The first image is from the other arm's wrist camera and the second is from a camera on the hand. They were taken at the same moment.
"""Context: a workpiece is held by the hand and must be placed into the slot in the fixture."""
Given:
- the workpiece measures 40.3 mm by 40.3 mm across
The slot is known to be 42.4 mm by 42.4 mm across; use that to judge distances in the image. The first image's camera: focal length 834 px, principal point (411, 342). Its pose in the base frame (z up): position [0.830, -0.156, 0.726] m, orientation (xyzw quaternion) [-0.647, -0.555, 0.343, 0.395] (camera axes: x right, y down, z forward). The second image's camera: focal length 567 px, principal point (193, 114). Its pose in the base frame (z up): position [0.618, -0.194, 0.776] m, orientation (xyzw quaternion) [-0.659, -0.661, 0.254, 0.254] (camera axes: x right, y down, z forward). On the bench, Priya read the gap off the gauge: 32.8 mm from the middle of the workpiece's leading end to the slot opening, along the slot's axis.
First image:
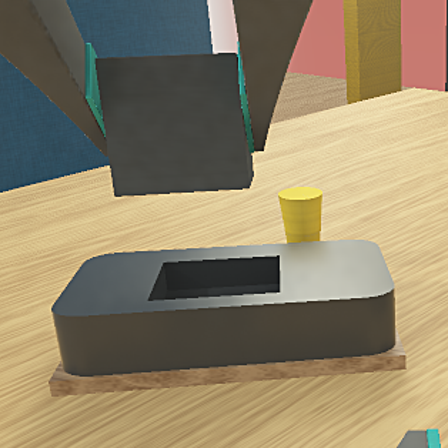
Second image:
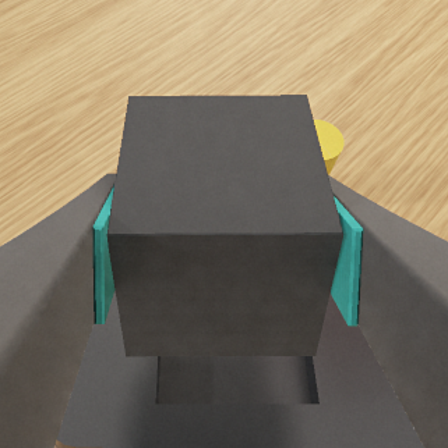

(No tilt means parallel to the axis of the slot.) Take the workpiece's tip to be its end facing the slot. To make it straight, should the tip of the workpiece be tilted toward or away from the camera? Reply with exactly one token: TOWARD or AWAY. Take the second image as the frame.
AWAY

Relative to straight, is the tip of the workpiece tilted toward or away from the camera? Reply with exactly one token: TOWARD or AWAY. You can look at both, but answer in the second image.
TOWARD

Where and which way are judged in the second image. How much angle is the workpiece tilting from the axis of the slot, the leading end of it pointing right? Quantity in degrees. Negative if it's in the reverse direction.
+1

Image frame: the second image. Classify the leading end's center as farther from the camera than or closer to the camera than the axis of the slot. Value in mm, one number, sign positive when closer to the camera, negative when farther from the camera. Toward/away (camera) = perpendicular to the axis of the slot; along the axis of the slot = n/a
+4.3

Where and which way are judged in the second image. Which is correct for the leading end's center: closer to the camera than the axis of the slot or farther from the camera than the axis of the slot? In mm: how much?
4.3 mm closer
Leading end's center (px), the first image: (189, 185)
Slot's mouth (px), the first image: (218, 276)
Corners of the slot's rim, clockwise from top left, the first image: (163, 262), (279, 255), (280, 292), (147, 301)
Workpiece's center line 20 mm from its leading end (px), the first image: (182, 122)
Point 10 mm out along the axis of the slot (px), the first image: (215, 248)
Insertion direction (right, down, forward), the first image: [0.02, 0.92, 0.39]
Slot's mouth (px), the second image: (233, 325)
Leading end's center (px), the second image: (217, 277)
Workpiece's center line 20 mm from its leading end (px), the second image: (219, 221)
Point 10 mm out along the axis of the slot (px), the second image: (235, 308)
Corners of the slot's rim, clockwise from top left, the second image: (162, 260), (298, 260), (319, 404), (155, 403)
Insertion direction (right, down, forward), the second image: [0.00, 0.72, 0.69]
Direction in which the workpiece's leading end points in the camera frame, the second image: [0.01, 0.79, 0.62]
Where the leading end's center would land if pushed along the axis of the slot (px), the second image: (214, 338)
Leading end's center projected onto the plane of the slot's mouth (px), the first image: (201, 280)
